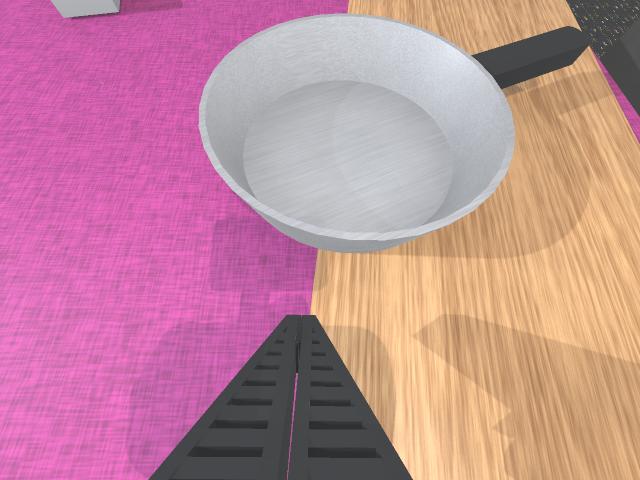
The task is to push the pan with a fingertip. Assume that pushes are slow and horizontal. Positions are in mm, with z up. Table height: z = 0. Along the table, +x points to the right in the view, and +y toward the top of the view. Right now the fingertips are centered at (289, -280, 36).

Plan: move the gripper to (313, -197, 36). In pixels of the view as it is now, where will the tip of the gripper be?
(351, 158)

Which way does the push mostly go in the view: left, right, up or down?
up

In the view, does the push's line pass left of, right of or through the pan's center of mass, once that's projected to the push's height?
Through it

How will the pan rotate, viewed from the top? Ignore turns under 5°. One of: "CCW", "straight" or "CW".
straight
